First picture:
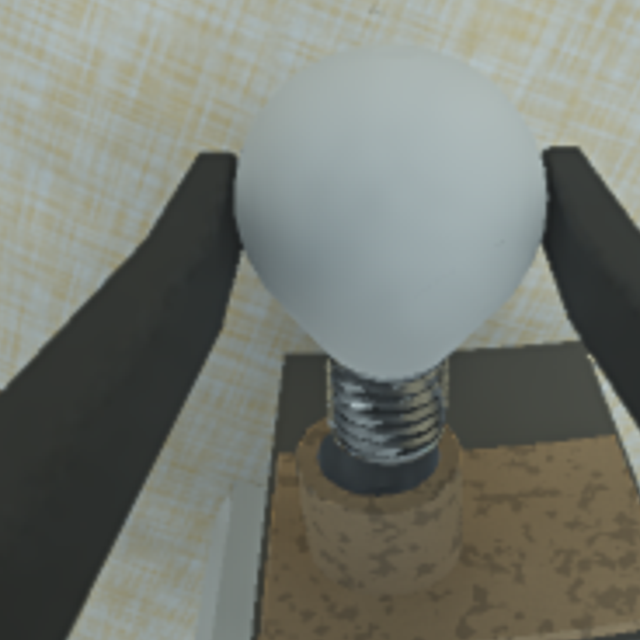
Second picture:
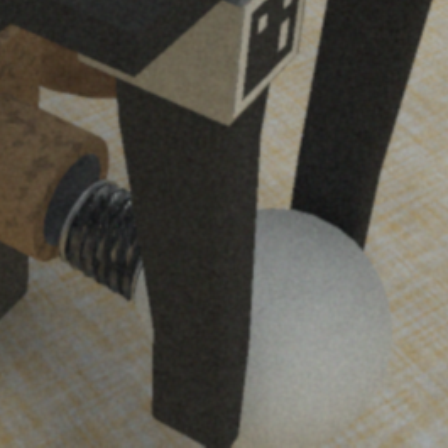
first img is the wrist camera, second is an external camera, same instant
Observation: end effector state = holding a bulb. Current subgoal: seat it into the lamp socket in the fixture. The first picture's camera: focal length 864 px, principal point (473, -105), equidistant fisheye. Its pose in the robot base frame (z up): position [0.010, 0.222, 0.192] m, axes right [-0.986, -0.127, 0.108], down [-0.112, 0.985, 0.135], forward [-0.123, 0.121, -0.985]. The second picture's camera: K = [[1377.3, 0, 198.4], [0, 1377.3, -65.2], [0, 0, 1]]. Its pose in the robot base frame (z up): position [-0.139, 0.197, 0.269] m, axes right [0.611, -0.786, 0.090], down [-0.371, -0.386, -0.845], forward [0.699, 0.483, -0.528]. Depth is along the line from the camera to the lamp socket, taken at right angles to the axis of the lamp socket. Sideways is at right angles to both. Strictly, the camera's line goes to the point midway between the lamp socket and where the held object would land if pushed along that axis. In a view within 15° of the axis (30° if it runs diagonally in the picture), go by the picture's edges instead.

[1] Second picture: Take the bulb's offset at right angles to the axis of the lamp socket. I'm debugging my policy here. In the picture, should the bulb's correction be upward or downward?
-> Upward
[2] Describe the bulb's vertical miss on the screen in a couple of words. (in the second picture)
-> Too far down
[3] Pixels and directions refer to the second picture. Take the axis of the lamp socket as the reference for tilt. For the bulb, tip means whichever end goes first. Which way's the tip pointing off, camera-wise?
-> Away from the camera.
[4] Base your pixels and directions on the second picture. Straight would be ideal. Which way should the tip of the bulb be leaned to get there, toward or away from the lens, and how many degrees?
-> Toward the lens, 2°
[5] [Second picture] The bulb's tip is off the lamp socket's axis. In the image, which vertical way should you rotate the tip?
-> Down
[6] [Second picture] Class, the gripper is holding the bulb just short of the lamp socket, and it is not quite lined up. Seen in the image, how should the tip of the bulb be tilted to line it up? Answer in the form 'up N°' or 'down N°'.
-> down 3°
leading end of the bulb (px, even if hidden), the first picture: (386, 428)
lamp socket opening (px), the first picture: (378, 454)
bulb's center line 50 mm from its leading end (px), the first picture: (392, 119)
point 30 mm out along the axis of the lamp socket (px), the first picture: (366, 292)
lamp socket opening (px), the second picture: (72, 199)
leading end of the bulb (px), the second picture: (85, 220)
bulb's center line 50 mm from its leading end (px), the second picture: (330, 359)
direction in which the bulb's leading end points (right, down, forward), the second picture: [-0.83, -0.36, 0.43]
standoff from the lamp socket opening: 3.9 mm
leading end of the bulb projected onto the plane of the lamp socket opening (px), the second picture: (67, 211)
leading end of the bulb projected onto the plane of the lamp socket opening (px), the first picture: (388, 446)
